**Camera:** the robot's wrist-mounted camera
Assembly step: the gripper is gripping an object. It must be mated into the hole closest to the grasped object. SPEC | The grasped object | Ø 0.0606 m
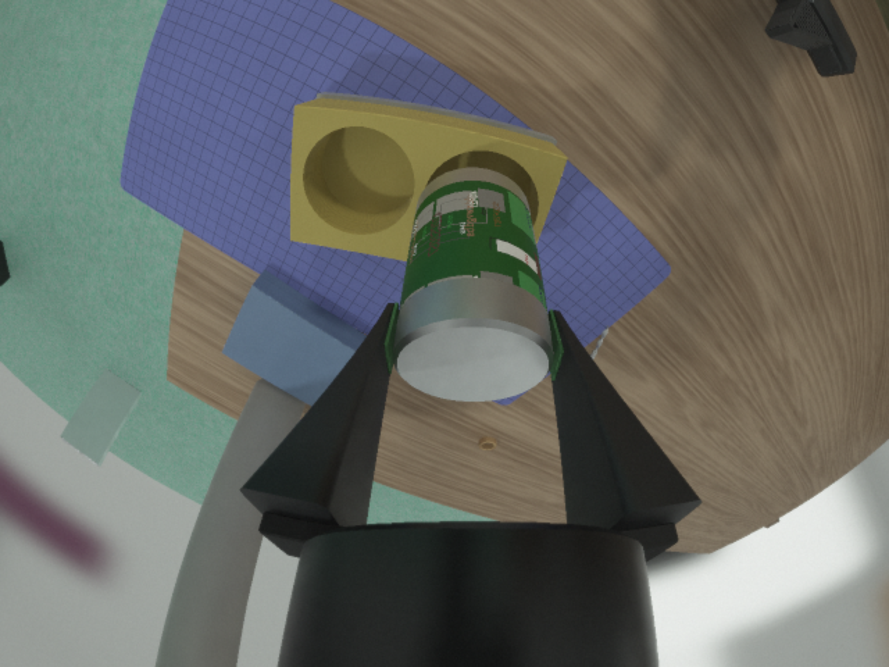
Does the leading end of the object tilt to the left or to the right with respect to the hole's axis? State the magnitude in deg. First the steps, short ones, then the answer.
Leading end at [472, 214]
50 mm back along its center line: [473, 282]
If it were straight, that would be at [474, 259]
The difference has a component of 2.5 px to the left
At about 2.32 px/mm, that's 2.5 / 2.32 = 1.1 mm
Its back end leans asin(1.1 / 50) = 1° that way, so its leading end points to the right
=> Right, 1°
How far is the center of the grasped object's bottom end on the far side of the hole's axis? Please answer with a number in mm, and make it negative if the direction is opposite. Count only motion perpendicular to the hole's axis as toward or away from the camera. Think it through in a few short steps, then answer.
Leading end at [472, 214], hole at [480, 207]
Gap along the axis ≈ 8.9 mm
Pushed straight in, it lands at [472, 208]
Its miss has a component of 0.6 px further from the camera
Scale that way ≈ 1.65 px/mm
Offset = 0.6 / 1.65 = 0.4 mm
=> 0.4
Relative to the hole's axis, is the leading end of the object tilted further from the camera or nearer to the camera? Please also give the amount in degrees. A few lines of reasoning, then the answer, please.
Leading end at [472, 214]
50 mm back along its center line: [473, 282]
If it were straight, that would be at [474, 259]
The difference has a component of 24.9 px further from the camera
At about 1.98 px/mm, that's 24.9 / 1.98 = 12.6 mm
Its back end leans asin(12.6 / 50) = 15° that way, so its leading end points nearer to the camera
=> Nearer, 15°
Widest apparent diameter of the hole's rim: 116 px
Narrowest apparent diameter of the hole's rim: 106 px
